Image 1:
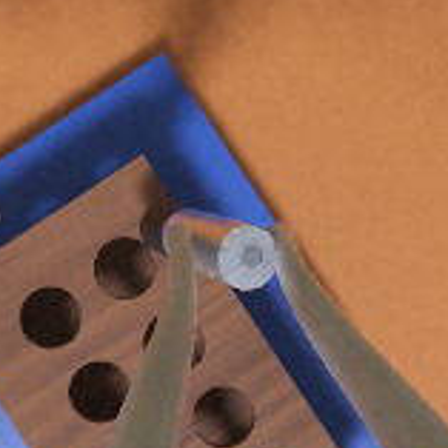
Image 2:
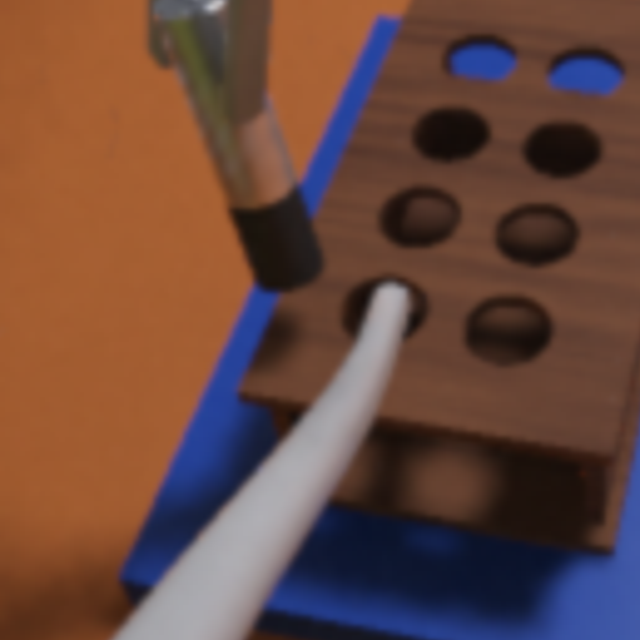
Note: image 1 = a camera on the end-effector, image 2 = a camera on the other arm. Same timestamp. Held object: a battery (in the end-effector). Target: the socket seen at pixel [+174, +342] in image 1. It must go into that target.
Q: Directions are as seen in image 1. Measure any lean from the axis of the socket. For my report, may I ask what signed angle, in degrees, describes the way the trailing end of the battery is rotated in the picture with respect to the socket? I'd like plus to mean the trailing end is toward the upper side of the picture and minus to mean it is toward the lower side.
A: -3°

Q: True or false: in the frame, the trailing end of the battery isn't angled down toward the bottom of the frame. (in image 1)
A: False

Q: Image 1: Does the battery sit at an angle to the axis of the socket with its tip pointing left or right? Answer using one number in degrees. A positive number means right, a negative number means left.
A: -17

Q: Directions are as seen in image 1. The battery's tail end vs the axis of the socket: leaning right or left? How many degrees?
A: Right, 17 deg

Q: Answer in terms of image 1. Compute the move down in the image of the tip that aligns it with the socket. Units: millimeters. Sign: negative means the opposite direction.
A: 25

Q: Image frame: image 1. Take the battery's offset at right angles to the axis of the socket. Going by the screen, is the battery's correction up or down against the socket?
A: The correction is down on the screen.

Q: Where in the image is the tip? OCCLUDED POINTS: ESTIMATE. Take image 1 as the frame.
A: (163, 227)

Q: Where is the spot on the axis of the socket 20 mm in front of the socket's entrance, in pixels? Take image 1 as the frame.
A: (178, 360)

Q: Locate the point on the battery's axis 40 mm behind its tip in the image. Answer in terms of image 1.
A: (239, 254)

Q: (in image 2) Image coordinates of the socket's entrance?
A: (419, 217)

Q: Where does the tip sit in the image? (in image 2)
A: (290, 273)

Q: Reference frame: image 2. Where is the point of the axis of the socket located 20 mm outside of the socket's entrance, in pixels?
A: (405, 126)

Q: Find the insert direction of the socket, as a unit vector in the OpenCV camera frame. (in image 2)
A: [0.03, 0.66, 0.75]

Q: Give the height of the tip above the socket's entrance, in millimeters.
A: 10 mm

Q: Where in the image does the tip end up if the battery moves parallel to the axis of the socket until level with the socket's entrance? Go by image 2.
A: (302, 315)

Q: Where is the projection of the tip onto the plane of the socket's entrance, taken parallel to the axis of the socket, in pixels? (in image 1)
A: (162, 224)
